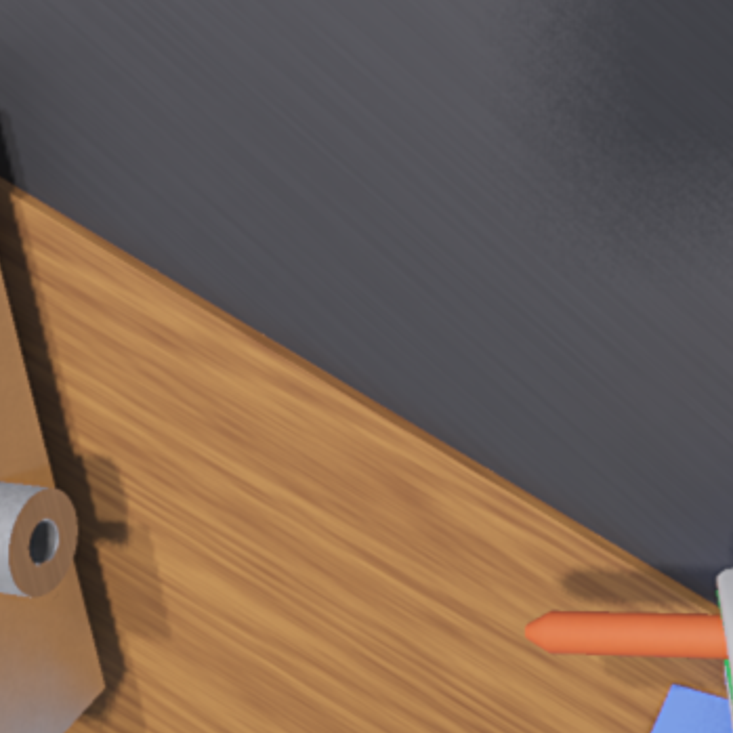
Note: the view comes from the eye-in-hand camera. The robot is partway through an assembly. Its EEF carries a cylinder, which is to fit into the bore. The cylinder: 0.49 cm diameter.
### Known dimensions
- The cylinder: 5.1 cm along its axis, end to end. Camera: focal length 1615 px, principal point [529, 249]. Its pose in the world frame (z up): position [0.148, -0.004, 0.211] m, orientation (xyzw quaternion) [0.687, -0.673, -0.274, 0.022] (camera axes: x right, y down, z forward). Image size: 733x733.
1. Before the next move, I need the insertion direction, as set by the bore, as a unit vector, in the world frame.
[-0.05, 1.00, 0.00]
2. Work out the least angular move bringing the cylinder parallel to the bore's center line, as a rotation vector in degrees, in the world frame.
[-4, 0, -5]
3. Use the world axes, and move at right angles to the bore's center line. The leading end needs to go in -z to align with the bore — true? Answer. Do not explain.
no
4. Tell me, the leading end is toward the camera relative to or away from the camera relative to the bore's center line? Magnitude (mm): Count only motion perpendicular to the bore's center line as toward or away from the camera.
5.2 mm away
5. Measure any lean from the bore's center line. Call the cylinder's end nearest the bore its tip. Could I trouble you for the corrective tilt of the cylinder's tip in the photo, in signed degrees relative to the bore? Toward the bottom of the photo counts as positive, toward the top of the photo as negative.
-6°
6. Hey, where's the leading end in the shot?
[527, 631]
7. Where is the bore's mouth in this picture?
[43, 542]
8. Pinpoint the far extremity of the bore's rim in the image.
[56, 544]
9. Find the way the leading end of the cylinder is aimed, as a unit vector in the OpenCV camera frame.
[-0.94, 0.05, 0.33]
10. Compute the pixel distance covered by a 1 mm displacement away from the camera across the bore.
4.8
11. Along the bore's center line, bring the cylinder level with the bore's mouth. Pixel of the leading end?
[64, 565]
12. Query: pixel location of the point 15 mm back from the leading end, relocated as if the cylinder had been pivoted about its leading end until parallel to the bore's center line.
[651, 648]
